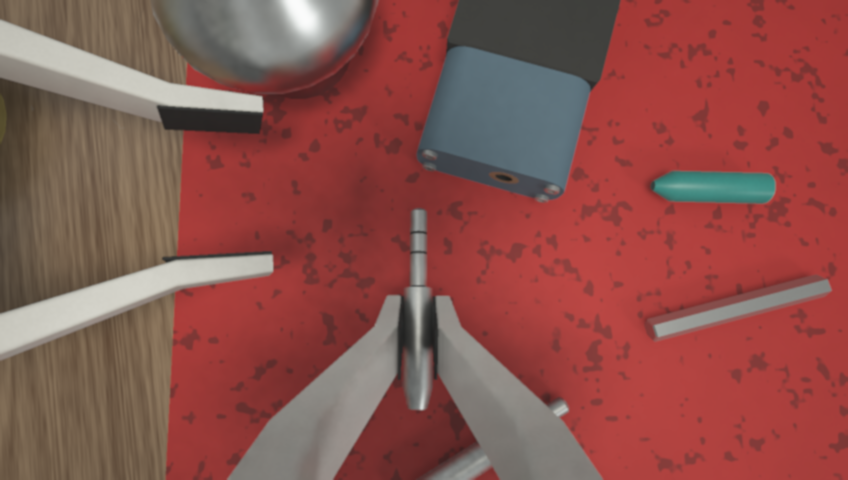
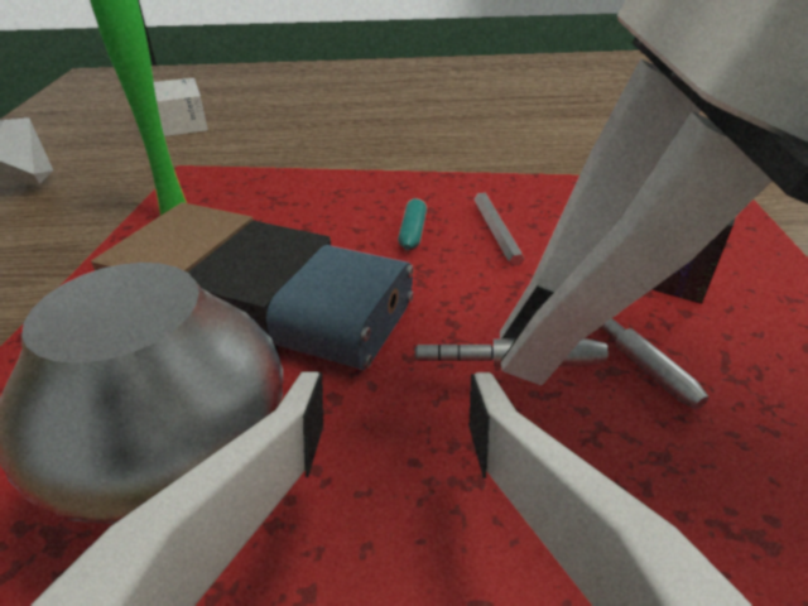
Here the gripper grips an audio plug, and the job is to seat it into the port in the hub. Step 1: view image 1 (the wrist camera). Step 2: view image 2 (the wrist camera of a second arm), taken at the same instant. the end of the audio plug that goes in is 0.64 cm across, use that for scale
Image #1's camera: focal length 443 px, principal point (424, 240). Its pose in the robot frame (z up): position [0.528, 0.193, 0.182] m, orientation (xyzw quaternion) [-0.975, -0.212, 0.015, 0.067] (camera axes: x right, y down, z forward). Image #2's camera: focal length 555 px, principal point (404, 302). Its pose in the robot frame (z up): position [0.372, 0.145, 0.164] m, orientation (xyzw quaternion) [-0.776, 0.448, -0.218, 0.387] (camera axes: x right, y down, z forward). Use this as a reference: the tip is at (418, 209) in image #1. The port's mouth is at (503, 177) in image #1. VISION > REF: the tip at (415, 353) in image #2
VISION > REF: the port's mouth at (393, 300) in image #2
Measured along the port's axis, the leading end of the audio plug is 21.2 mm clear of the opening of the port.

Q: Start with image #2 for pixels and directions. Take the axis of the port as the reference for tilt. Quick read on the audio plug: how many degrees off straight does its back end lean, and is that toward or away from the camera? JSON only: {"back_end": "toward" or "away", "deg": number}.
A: {"back_end": "away", "deg": 9}
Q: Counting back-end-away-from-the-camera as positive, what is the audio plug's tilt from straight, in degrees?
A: 9 degrees
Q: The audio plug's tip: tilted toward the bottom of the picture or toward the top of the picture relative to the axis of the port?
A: down
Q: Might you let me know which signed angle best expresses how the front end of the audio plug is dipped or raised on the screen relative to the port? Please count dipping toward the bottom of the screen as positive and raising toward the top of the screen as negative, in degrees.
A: +15°
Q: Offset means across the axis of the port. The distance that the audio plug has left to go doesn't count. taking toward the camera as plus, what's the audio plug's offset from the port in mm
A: +20.6 mm
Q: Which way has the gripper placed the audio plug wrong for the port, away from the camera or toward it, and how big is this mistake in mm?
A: Toward the camera, 20.6 mm.
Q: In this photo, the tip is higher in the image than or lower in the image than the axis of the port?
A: lower
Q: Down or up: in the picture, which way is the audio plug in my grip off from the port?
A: down
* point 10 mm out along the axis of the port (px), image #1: (497, 202)
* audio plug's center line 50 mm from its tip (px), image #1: (417, 344)
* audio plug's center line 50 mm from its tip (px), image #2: (547, 352)
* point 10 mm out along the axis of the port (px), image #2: (414, 306)
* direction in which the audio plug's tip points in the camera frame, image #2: [-0.99, 0.02, 0.14]
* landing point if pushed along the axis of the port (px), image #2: (366, 339)
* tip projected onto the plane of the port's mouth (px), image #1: (434, 158)
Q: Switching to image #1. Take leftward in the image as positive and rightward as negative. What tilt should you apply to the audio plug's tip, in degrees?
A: -16°
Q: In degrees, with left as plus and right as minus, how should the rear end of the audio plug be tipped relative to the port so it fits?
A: +16°
